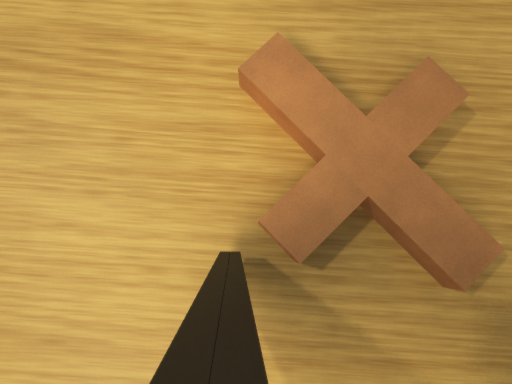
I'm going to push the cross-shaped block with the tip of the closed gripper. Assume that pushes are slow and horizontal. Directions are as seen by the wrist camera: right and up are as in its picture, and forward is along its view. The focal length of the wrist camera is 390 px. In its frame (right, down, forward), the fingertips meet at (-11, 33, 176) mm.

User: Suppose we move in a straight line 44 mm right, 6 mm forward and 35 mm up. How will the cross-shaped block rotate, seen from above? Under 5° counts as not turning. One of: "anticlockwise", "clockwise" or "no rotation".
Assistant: no rotation
